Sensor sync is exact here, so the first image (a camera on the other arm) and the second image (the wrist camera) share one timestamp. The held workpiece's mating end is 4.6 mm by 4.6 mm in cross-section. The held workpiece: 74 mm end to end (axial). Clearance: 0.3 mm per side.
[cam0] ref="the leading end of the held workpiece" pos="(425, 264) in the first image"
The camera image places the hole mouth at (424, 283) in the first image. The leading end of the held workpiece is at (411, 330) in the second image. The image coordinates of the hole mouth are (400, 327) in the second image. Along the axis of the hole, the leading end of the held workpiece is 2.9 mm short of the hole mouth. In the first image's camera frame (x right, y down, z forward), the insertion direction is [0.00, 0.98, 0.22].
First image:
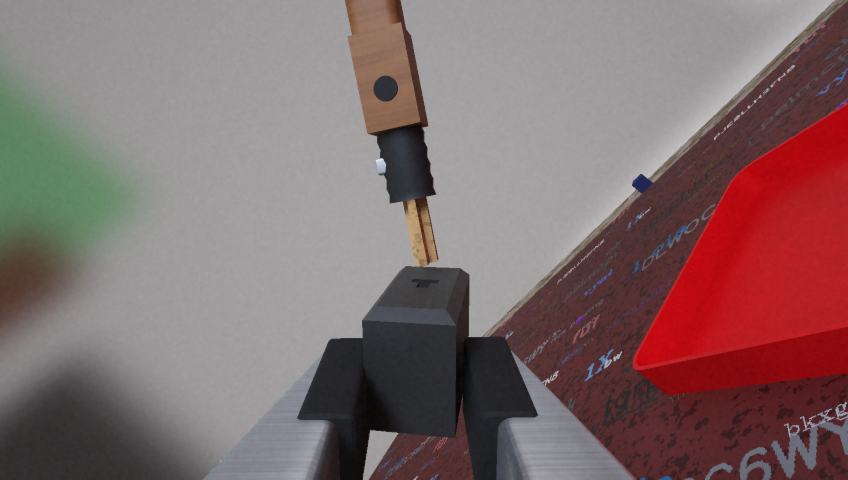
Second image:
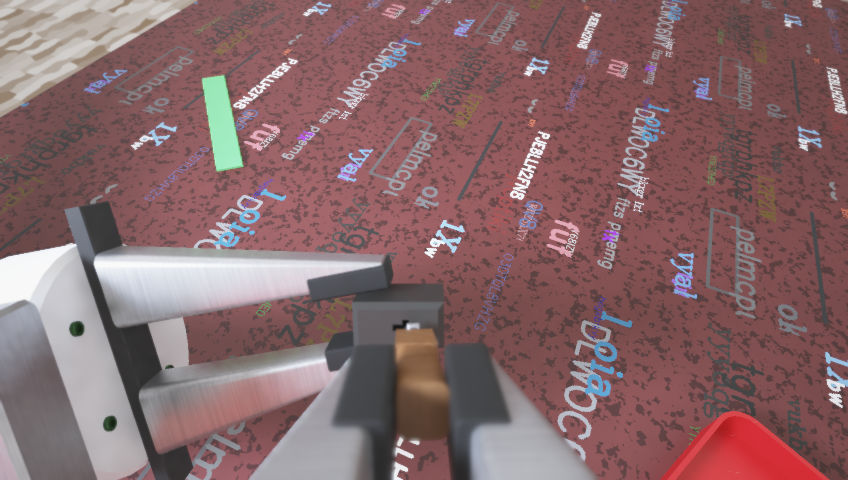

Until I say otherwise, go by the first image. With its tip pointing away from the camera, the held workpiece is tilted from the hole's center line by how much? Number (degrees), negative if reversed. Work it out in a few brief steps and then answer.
If it were straight, the held workpiece would be seen about 75° from end-on
It's seen about 81° from end-on
Its rear end leans 81 - 75 = 6° further from the camera, so its tip points nearer to the camera
Answer: -6
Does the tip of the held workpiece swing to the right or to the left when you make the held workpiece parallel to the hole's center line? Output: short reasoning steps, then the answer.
Tip at (425, 264)
30 mm back along its center line: (395, 111)
If it were straight, that would be at (425, 106)
The difference has a component of 30.4 px to the left
At about 5.33 px/mm, that's 30.4 / 5.33 = 5.7 mm
Its rear end leans asin(5.7 / 30) = 11° that way, so its tip points to the right
Answer: left
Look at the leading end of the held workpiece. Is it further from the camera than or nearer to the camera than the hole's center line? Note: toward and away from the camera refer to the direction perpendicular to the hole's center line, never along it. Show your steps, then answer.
The first image: tip at (425, 264), hole at (424, 283)
The second image: tip at (411, 330), hole at (400, 327)
Let g be the gap along the axis, d the offset away from the first image's camera, and s the offset to the right in the first image
s ≈ 0.4 mm
In the first image it looks 3.8 mm out along the axis: 0.95 g + 0.3 d = 3.8
In the second image it looks 3.4 mm across the axis (right is positive): 0.94 d + 0.35 s = 3.4
Solving: g = 2.9 mm, d = 3.5 mm
Answer: further
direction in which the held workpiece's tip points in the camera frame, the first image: [0.19, 0.98, 0.10]
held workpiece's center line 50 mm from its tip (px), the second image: (417, 372)
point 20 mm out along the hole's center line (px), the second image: (395, 354)
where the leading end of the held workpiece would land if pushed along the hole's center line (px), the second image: (412, 327)
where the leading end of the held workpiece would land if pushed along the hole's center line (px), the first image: (425, 278)
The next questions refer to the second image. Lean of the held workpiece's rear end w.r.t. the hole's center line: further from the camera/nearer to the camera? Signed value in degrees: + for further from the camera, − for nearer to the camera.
-12
